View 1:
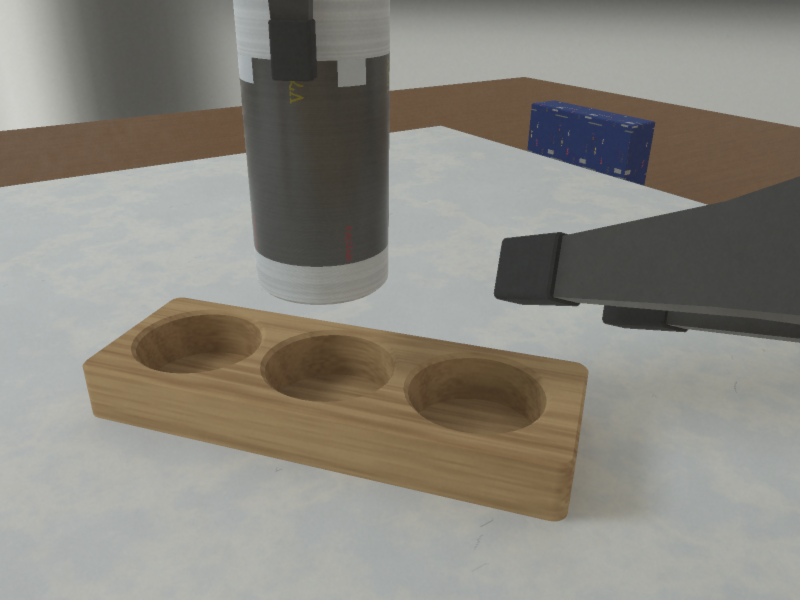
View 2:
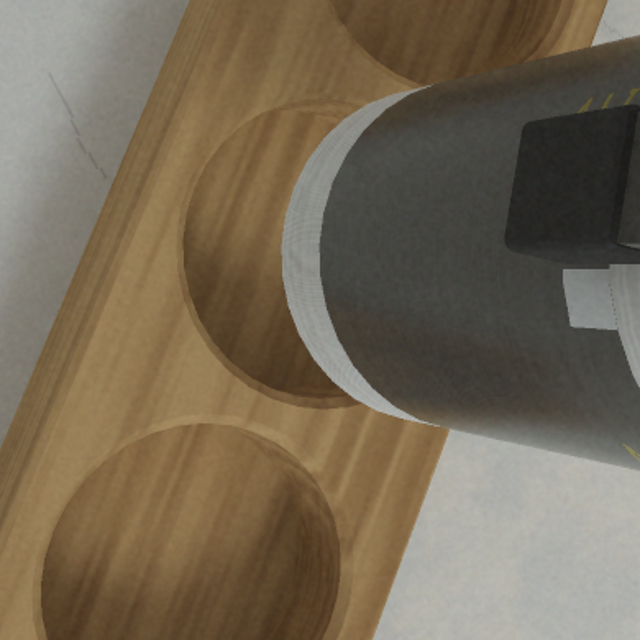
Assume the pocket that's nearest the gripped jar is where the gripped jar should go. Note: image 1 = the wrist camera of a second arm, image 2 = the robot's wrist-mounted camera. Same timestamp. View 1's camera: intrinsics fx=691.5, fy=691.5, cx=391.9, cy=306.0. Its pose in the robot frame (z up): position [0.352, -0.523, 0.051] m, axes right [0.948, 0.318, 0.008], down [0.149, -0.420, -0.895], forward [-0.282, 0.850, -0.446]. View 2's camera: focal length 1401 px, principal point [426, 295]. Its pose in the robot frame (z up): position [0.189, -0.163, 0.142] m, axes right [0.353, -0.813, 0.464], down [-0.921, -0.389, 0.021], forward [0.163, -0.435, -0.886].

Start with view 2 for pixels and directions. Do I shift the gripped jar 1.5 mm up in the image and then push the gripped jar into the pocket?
Yes. It's already straight, so go ahead.

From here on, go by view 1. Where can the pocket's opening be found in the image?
[330, 362]

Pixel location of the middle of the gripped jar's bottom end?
[323, 278]

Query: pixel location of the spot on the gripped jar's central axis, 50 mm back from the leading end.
[318, 166]

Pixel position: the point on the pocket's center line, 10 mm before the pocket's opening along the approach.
[329, 344]

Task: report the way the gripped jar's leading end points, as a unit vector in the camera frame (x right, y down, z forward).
[-0.01, 0.89, 0.45]

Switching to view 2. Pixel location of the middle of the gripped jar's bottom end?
[430, 255]

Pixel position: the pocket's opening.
[331, 249]

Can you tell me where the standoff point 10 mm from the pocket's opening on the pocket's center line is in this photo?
[352, 248]

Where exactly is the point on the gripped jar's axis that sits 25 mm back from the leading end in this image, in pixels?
[503, 255]

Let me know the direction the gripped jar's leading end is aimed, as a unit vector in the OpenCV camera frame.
[-0.46, -0.02, 0.89]

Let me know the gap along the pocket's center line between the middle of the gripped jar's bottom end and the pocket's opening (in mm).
43.4 mm

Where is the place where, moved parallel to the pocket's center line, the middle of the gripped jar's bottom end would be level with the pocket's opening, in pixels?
[330, 256]

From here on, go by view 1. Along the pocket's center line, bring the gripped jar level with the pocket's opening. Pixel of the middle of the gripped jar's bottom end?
[326, 362]
